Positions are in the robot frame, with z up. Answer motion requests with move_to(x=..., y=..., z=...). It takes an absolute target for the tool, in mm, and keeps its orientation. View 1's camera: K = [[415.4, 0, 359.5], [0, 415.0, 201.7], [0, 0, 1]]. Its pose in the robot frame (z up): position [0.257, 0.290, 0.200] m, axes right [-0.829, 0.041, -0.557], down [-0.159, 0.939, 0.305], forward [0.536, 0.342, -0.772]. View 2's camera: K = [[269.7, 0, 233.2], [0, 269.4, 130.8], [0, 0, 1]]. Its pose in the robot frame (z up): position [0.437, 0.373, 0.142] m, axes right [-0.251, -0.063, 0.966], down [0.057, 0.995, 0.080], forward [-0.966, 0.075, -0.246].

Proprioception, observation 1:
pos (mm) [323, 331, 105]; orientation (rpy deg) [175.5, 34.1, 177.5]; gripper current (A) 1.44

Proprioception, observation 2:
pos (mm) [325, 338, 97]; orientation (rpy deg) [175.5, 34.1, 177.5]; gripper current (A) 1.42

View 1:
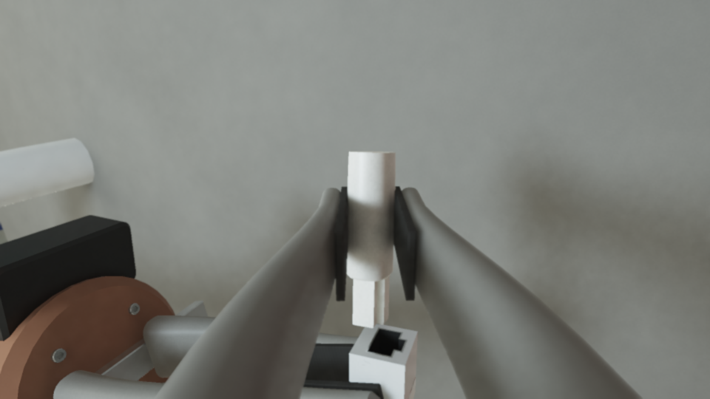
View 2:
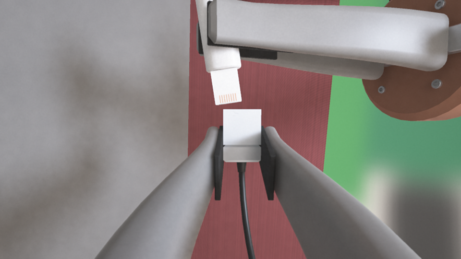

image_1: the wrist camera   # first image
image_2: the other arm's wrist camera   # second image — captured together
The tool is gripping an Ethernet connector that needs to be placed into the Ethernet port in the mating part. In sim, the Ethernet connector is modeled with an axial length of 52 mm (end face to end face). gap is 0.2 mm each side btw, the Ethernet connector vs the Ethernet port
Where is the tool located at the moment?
[325, 338, 97]
